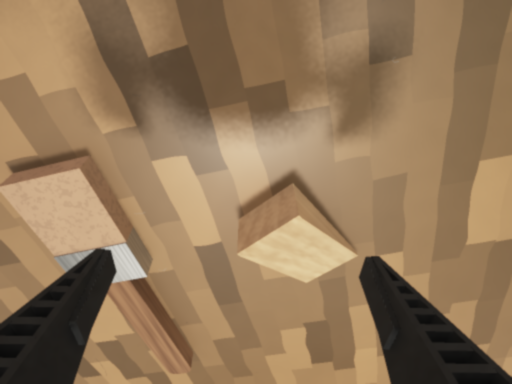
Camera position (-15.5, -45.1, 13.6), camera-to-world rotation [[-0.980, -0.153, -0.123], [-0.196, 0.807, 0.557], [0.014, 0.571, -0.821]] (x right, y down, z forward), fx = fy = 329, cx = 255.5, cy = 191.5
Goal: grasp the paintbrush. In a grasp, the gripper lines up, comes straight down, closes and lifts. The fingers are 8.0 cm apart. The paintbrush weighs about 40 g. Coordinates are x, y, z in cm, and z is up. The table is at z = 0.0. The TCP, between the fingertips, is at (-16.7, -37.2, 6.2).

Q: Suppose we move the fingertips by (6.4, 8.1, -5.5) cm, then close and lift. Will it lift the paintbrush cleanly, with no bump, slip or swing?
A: Yes

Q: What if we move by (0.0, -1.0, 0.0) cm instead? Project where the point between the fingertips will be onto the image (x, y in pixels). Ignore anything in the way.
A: (245, 240)

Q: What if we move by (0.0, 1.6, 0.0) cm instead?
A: (232, 295)
